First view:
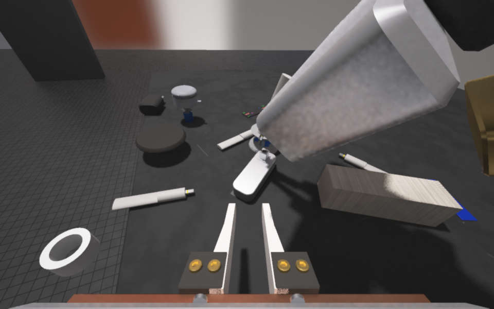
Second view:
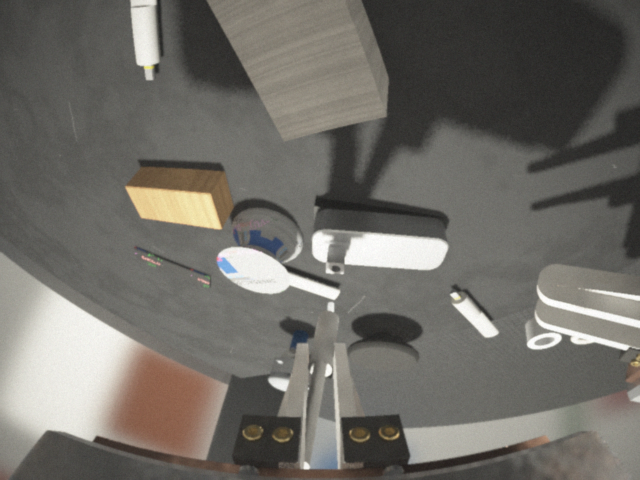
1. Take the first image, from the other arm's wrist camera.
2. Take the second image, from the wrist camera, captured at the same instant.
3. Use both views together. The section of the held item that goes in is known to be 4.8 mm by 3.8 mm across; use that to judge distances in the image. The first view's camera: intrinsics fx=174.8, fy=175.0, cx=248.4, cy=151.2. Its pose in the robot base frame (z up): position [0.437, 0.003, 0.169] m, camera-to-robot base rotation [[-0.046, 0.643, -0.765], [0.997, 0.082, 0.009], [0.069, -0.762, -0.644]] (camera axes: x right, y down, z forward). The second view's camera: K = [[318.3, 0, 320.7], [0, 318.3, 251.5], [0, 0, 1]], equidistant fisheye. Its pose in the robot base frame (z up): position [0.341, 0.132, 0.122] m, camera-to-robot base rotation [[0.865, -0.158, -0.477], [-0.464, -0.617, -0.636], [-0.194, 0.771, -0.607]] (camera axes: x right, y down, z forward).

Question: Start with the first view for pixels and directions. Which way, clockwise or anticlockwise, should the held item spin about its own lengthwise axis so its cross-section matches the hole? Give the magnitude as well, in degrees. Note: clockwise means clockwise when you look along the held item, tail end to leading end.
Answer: Can't tell exactly from this view: somewhere between 16 deg clockwise and 20 deg anticlockwise. I'd look again from closer, or from another side.
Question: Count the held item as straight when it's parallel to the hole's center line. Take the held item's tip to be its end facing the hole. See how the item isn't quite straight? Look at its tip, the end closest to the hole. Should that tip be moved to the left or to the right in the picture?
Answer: Right
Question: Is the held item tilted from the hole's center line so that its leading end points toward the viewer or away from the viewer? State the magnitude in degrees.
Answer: away, 3 deg
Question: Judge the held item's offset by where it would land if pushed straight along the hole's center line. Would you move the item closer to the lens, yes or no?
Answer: Yes
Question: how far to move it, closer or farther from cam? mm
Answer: closer, 3 mm
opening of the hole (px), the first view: (264, 151)
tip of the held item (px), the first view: (260, 138)
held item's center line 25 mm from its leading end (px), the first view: (267, 122)
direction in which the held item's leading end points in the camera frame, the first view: [-0.27, 0.62, 0.74]
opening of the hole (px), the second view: (335, 268)
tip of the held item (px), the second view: (331, 305)
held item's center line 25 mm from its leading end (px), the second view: (323, 347)
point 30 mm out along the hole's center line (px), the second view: (330, 324)
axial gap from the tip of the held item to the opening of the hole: 17 mm
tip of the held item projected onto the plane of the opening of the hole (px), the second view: (333, 276)
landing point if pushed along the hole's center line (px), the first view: (259, 148)
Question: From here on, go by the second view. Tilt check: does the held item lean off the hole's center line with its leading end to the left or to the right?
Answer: right
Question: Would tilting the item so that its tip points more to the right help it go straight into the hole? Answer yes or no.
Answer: no
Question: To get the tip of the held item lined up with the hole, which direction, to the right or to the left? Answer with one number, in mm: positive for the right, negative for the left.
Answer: 0
